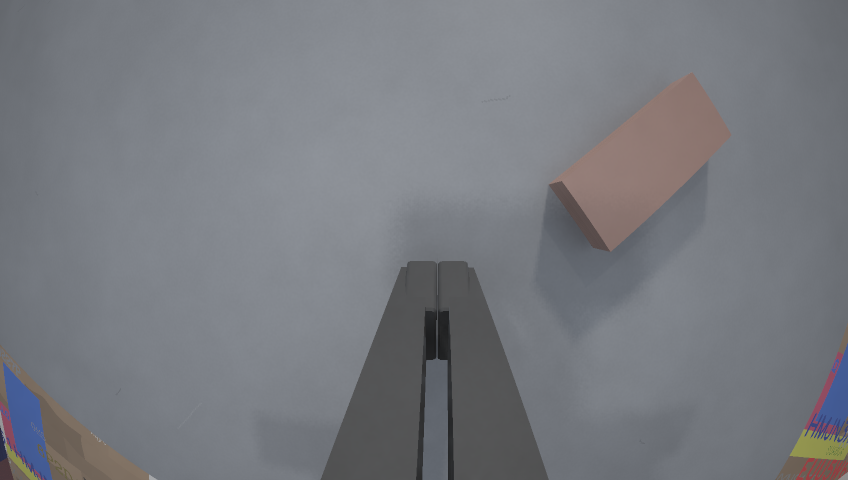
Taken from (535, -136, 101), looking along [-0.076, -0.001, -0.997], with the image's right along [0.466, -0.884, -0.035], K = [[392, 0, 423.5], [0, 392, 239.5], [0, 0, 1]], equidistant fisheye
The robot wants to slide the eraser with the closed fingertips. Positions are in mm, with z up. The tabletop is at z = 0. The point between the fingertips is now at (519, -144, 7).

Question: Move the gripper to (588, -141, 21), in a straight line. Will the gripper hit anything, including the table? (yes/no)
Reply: no
